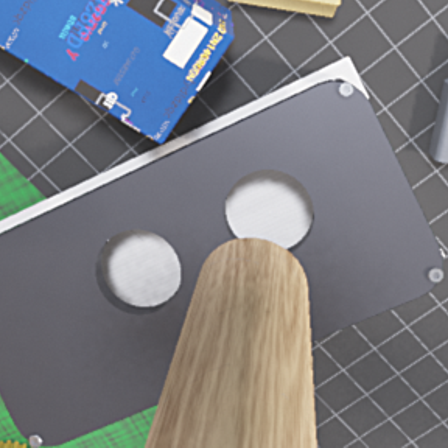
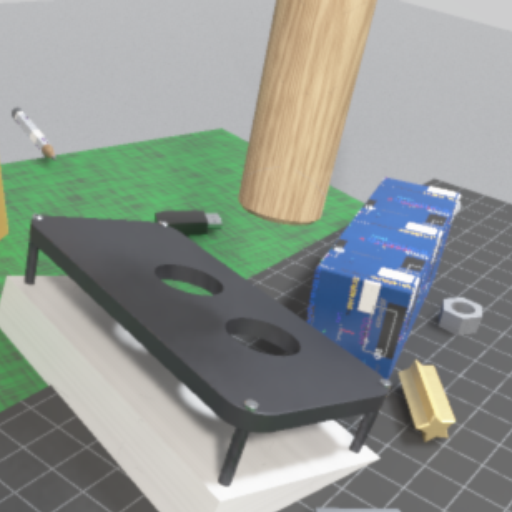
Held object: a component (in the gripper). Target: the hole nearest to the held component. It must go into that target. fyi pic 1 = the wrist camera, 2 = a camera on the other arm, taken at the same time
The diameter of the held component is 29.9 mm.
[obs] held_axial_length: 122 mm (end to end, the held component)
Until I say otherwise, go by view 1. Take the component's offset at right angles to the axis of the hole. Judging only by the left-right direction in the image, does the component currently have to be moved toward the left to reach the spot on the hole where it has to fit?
No
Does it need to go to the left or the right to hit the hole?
right
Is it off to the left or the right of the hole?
left
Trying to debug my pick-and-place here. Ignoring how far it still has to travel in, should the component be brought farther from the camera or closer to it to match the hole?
Closer
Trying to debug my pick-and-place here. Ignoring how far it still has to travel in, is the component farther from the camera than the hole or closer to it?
Farther
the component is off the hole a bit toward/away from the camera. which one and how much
away, 8.7 mm
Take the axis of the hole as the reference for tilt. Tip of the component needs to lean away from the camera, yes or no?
Yes
